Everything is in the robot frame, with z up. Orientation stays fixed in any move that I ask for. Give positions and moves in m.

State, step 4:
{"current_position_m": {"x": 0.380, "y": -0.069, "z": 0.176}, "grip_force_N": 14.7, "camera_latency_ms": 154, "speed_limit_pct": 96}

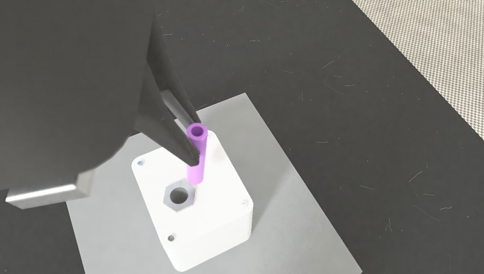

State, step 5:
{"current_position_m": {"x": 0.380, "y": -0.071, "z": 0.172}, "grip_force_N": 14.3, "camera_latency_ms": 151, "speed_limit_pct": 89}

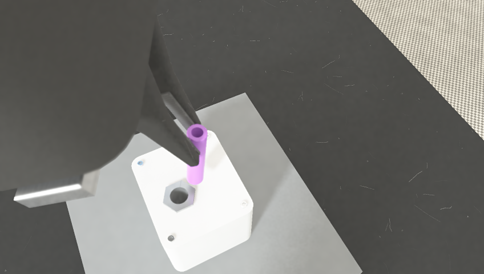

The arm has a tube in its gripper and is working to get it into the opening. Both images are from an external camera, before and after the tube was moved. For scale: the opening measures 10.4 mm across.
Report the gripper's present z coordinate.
0.172 m

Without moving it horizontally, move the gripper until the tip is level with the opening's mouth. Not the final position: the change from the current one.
{"x": 0.000, "y": 0.000, "z": -0.007}

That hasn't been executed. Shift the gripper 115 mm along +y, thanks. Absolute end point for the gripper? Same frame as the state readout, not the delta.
{"x": 0.380, "y": 0.044, "z": 0.172}

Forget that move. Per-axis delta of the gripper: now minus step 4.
{"x": 0.000, "y": -0.002, "z": -0.004}

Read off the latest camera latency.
151 ms
